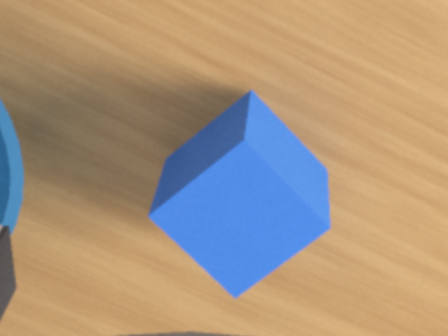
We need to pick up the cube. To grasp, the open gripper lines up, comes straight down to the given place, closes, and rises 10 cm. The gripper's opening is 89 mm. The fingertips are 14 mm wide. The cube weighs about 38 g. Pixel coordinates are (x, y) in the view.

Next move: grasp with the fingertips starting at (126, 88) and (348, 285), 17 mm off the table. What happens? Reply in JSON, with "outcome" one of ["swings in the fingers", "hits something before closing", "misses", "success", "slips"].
{"outcome": "success"}
